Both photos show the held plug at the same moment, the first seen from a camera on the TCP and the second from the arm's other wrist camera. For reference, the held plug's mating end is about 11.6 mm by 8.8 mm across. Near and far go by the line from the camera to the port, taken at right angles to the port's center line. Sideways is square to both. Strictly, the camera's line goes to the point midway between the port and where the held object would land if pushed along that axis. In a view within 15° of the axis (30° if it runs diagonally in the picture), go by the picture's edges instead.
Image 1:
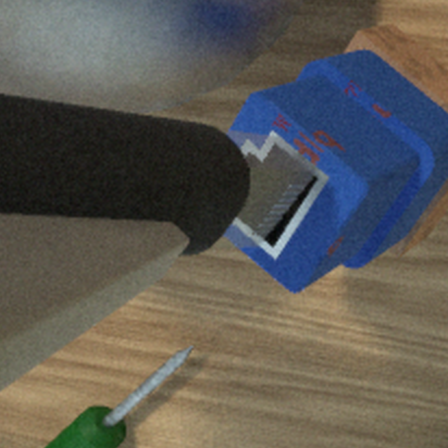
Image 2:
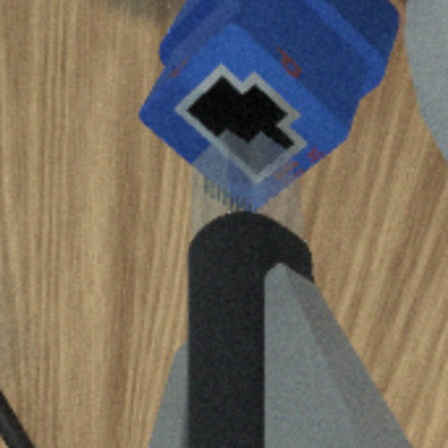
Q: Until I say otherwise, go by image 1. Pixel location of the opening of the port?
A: [274, 196]
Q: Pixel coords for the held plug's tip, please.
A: [269, 191]
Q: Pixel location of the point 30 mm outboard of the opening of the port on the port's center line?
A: [103, 275]
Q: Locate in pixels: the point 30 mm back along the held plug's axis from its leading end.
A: [94, 186]
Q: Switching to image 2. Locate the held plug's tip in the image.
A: [245, 170]
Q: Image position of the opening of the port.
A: [240, 126]
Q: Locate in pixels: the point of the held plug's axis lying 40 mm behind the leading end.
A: [258, 428]
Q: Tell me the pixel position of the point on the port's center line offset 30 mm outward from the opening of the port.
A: [171, 279]
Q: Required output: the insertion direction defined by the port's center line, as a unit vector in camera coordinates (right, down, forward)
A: [0.26, -0.68, 0.69]
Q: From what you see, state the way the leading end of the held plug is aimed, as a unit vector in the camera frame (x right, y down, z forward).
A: [-0.01, -0.74, 0.67]
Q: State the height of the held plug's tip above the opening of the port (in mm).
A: 4.9 mm
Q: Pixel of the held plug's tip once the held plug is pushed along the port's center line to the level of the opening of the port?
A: [254, 147]
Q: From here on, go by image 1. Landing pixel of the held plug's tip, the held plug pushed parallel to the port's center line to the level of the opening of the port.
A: [291, 181]
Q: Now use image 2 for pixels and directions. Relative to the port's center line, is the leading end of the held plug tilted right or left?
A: left
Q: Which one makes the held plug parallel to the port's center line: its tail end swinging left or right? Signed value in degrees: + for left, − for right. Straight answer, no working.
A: +16
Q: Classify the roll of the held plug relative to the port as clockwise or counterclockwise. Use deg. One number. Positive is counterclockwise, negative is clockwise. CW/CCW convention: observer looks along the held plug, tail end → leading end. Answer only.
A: 0
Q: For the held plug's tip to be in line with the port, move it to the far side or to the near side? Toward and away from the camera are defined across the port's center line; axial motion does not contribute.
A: near side
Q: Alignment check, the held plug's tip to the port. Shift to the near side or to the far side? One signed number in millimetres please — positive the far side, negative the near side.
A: -2.1
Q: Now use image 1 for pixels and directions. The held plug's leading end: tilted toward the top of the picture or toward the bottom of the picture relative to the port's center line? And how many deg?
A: down, 13 deg
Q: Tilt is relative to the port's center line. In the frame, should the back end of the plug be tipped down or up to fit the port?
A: down
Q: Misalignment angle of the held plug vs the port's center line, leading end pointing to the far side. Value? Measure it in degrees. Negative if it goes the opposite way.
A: +9
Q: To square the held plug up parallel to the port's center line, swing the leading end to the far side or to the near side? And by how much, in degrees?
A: near side, 9 deg
